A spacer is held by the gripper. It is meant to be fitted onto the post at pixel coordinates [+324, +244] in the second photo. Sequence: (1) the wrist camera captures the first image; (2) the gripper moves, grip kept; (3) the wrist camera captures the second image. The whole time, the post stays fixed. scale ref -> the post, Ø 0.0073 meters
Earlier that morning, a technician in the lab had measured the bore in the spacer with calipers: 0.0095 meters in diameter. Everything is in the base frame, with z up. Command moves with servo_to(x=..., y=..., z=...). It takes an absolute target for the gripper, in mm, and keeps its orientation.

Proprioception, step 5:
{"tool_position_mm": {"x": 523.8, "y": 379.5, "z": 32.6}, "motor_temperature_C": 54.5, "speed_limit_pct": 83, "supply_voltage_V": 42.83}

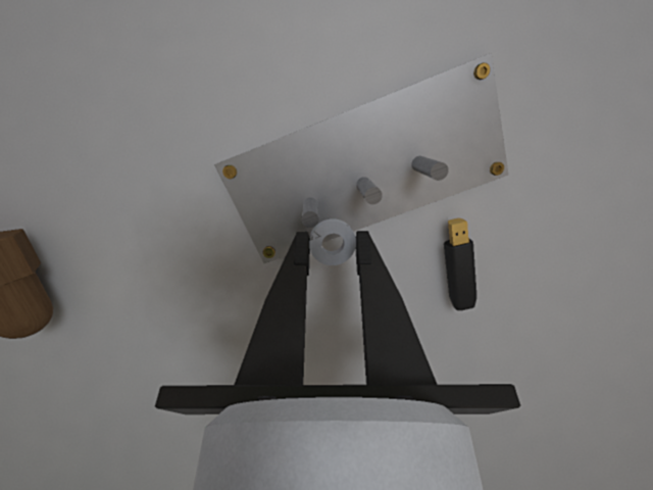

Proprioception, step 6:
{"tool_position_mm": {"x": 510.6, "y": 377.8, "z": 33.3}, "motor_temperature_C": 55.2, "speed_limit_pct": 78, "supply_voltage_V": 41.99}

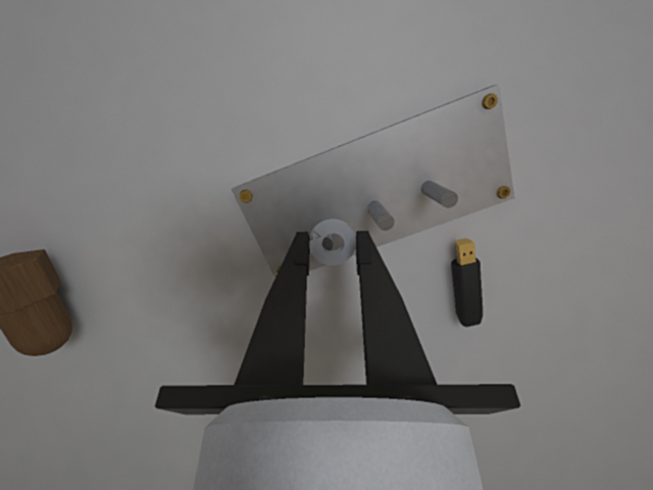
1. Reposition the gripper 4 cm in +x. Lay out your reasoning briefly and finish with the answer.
Now at {"x": 510.6, "y": 377.8, "z": 33.3}
Move by {"x": 40.0, "y": 0.0, "z": 0.0}
x: 510.6 + 40.0 = 550.6
y: 377.8 + 0.0 = 377.8
z: 33.3 + 0.0 = 33.3
Answer: servo_to(x=550.6, y=377.8, z=33.3)
